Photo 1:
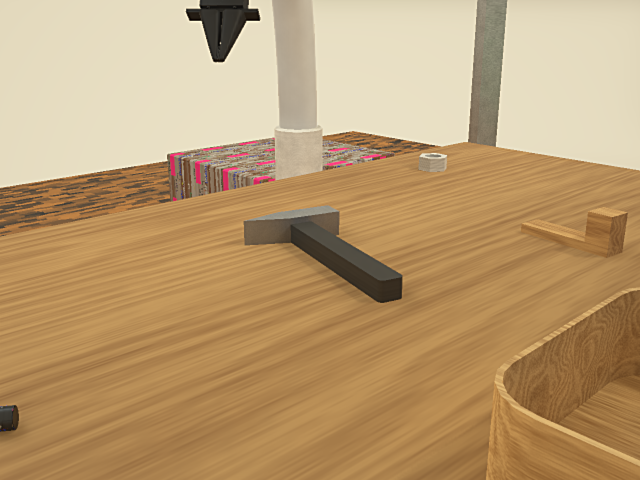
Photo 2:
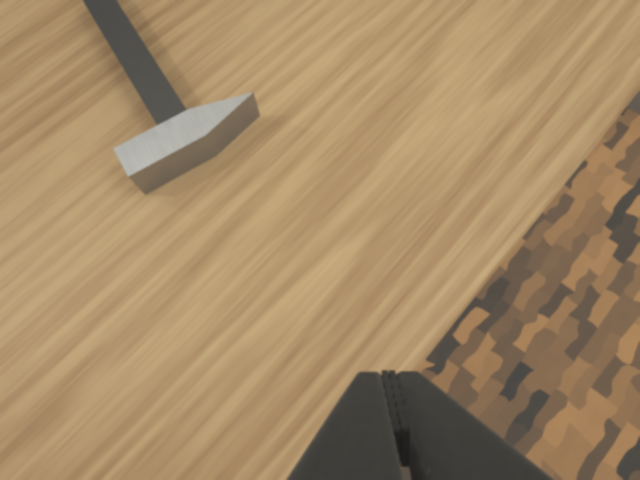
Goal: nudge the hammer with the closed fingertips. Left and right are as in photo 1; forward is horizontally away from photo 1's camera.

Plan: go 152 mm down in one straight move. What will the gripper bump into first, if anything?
Nothing
